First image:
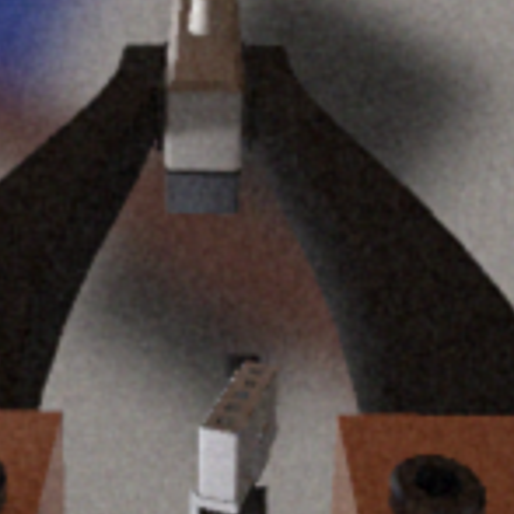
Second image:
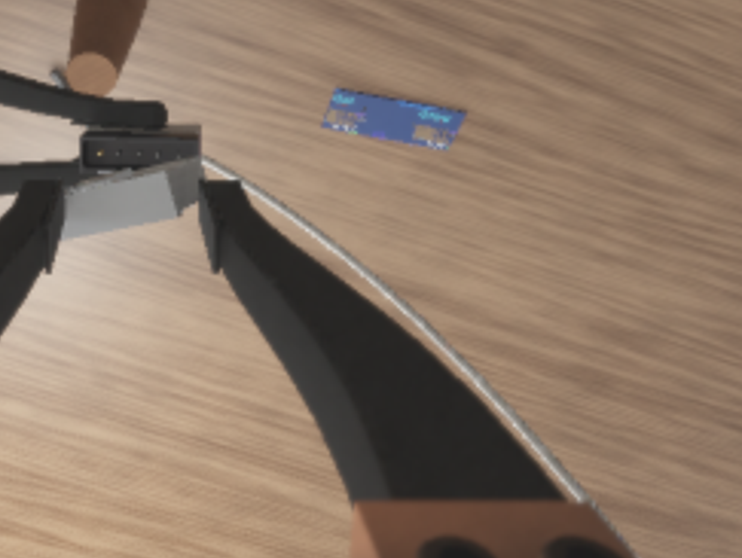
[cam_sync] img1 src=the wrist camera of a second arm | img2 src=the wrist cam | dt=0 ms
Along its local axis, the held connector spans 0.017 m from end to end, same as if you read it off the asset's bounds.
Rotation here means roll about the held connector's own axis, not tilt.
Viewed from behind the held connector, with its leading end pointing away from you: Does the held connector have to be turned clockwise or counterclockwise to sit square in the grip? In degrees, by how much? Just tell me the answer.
Clockwise, 19°

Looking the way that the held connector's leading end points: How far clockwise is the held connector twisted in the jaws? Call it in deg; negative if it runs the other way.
-19
